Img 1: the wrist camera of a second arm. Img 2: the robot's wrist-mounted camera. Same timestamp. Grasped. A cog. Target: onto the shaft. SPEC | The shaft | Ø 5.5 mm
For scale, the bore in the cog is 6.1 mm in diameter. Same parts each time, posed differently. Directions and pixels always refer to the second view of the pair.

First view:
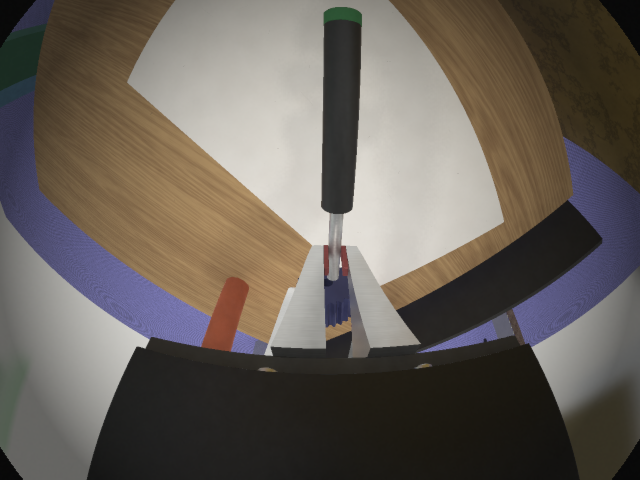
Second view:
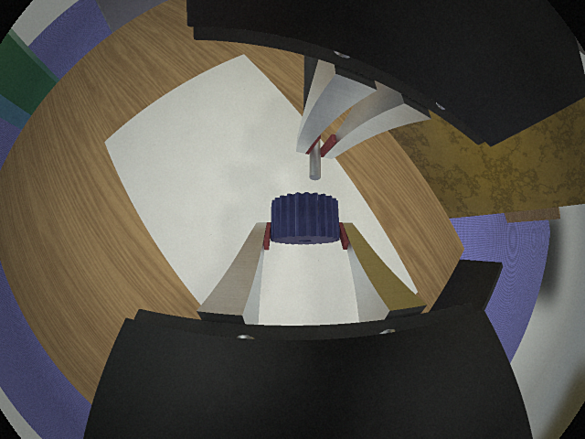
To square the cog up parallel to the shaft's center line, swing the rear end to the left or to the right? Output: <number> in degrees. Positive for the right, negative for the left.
-2

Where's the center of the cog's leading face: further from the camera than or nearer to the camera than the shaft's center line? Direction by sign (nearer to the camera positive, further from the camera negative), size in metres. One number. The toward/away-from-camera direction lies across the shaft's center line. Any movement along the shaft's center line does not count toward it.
-0.007

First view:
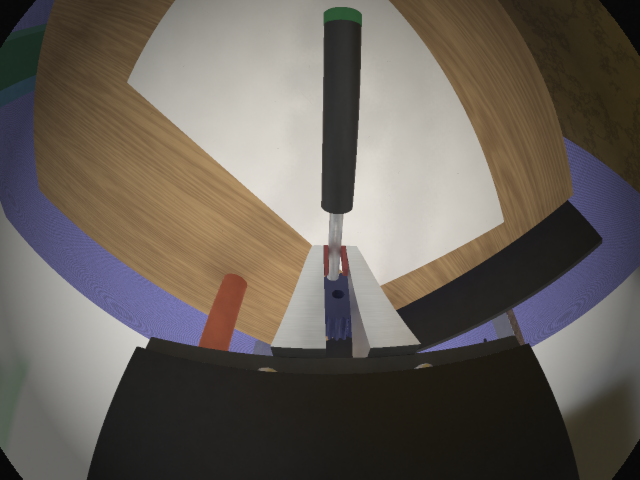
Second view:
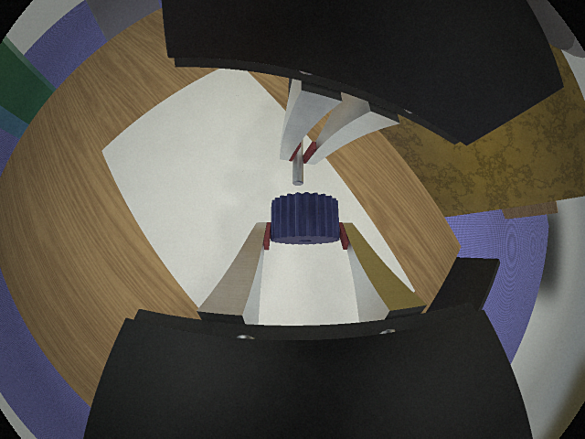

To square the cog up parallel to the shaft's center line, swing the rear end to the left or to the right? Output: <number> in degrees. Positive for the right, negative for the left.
-1

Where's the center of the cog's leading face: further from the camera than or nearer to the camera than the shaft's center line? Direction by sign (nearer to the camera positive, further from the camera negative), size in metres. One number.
0.000

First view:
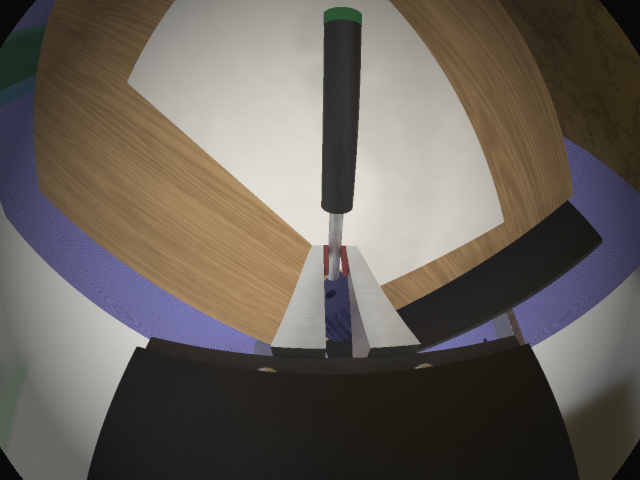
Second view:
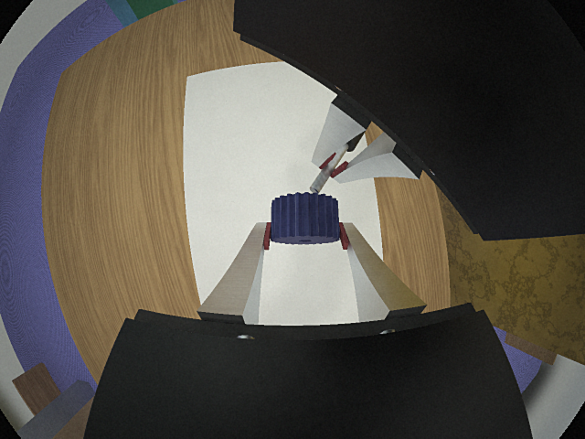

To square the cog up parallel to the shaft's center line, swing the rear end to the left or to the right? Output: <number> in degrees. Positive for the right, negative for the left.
-33

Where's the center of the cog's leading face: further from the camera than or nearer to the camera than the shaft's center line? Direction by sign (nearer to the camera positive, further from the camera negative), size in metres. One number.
0.002

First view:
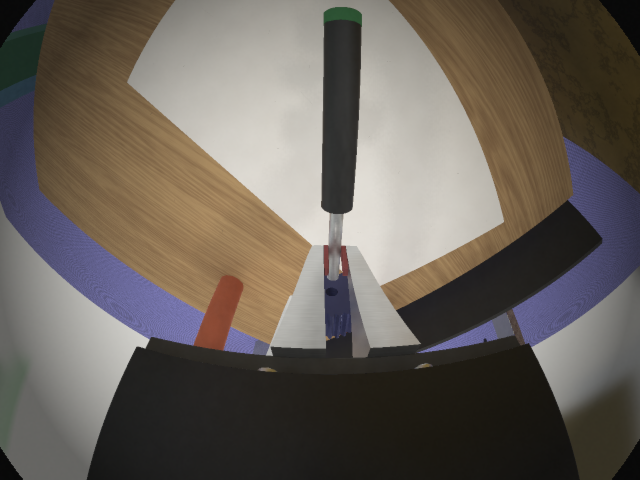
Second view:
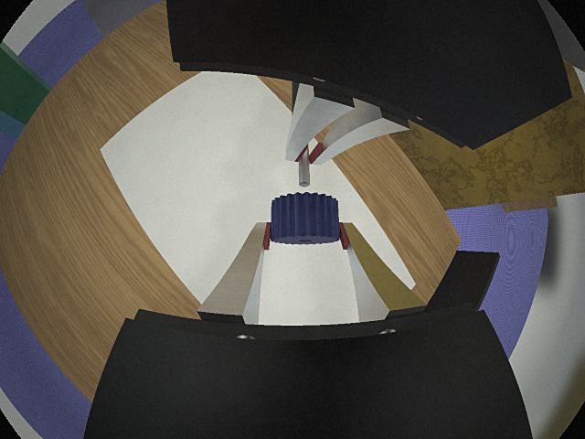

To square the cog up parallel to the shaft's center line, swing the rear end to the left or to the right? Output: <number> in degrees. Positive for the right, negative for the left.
0

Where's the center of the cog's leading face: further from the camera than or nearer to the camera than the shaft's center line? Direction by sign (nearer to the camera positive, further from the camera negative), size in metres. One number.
0.000

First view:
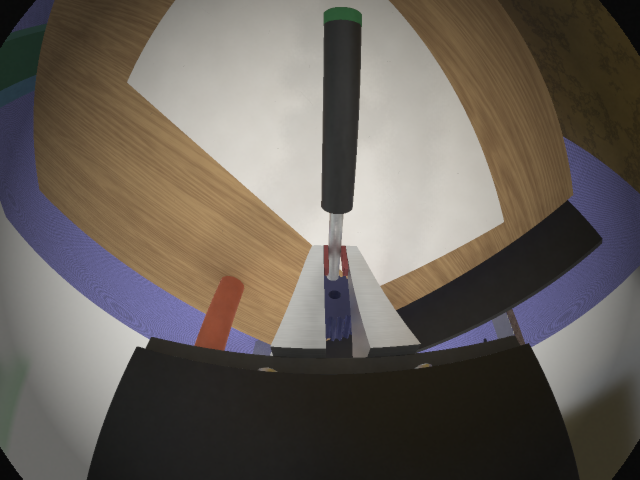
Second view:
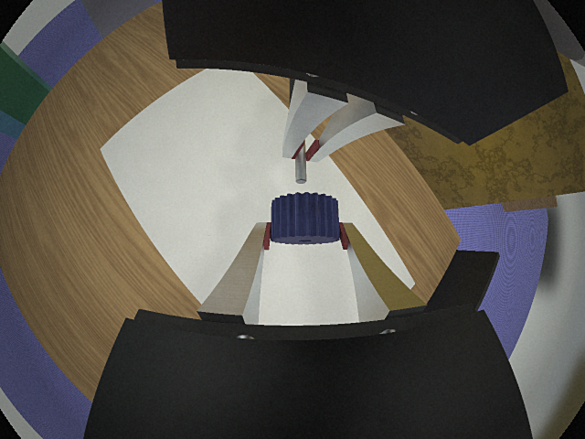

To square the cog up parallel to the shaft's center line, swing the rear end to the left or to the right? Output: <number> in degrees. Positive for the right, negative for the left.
0

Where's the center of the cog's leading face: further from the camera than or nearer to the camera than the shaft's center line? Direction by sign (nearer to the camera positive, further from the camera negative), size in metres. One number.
0.000

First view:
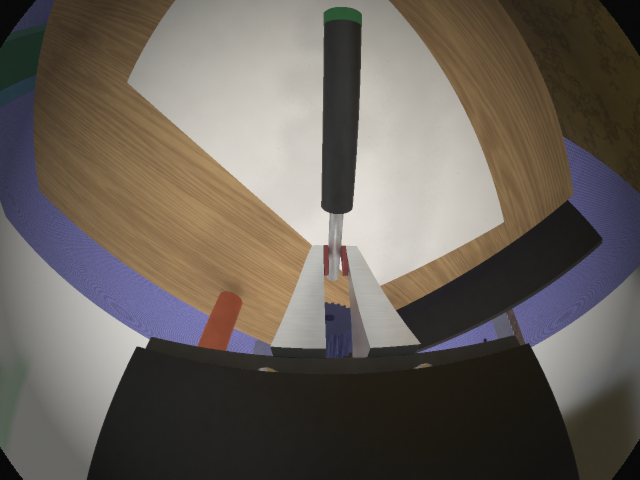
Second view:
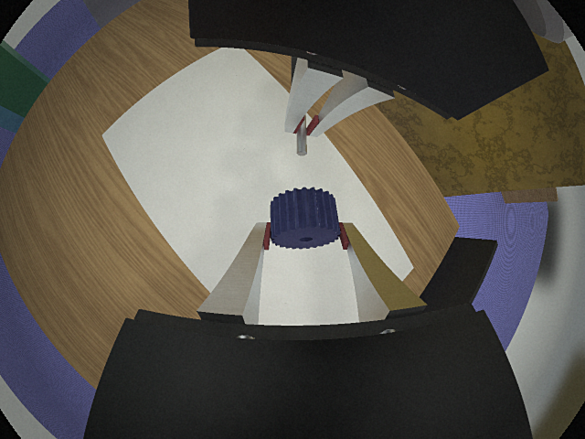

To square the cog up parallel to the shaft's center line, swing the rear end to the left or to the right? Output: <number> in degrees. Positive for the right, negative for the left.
-4

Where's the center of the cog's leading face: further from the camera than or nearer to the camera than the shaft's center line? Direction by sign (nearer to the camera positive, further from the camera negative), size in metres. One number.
0.001
